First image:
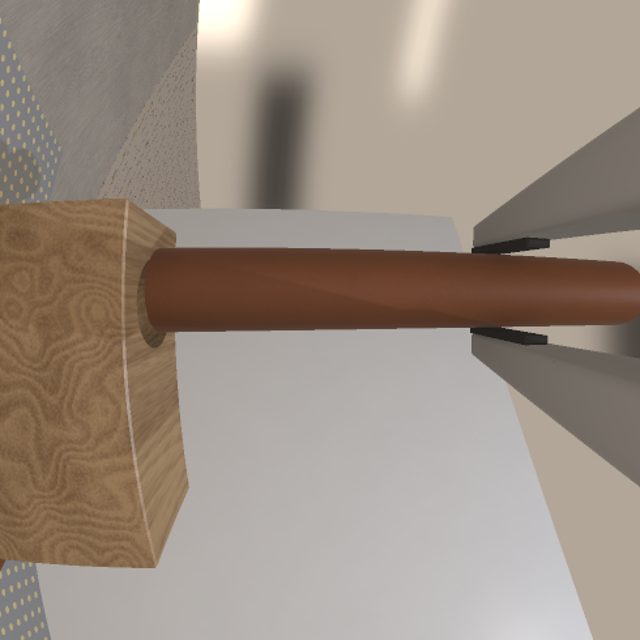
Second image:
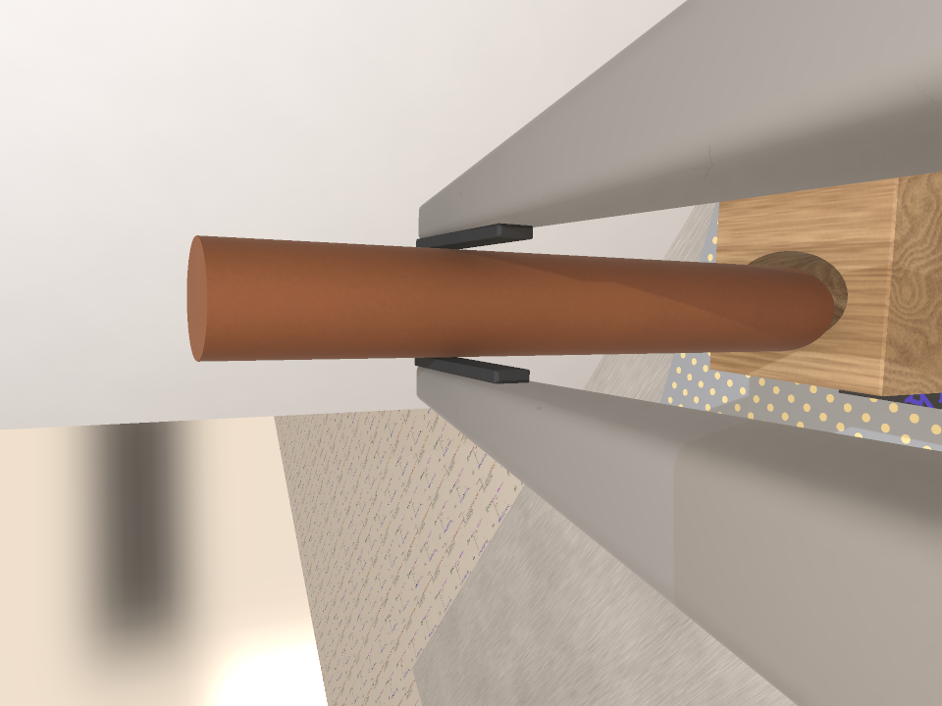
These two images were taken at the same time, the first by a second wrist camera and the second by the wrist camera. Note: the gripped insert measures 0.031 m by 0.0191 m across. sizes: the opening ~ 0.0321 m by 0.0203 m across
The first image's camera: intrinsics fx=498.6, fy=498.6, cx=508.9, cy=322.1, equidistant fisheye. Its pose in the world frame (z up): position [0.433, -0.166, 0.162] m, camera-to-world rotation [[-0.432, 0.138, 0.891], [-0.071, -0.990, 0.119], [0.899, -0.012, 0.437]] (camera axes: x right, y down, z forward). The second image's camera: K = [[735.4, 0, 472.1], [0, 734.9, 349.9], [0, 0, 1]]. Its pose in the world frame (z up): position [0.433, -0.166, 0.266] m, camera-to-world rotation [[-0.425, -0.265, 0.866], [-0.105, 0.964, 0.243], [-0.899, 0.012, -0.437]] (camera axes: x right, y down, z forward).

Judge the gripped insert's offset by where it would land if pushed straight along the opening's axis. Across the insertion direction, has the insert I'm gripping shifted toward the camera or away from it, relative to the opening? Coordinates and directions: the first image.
It has shifted away from the camera.
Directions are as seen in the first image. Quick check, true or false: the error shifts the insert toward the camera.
False
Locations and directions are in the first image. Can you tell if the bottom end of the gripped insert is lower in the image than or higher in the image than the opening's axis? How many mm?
Higher, 2.9 mm
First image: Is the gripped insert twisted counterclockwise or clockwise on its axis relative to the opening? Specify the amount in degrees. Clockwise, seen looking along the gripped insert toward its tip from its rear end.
Counterclockwise, 1°
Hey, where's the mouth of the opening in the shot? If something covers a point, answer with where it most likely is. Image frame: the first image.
(155, 302)
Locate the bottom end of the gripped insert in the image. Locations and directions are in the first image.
(161, 290)
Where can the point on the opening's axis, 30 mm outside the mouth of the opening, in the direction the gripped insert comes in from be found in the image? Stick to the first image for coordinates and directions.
(279, 301)
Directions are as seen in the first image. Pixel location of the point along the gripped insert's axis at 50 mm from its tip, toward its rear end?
(366, 289)
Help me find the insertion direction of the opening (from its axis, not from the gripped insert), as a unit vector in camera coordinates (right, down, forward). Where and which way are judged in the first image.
[-0.90, 0.01, -0.44]
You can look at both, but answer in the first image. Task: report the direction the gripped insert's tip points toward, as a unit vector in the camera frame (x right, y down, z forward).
[-0.90, 0.01, -0.44]
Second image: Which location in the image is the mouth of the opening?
(783, 296)
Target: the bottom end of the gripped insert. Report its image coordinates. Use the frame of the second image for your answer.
(774, 309)
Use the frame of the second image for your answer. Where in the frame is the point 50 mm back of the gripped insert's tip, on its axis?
(591, 305)
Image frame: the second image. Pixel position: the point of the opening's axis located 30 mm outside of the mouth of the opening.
(680, 293)
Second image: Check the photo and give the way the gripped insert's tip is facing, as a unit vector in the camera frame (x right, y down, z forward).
[0.90, -0.01, 0.44]
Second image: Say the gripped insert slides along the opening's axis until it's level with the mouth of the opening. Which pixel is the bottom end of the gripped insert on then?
(778, 309)
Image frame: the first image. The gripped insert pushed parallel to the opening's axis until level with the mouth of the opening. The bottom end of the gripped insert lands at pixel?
(157, 290)
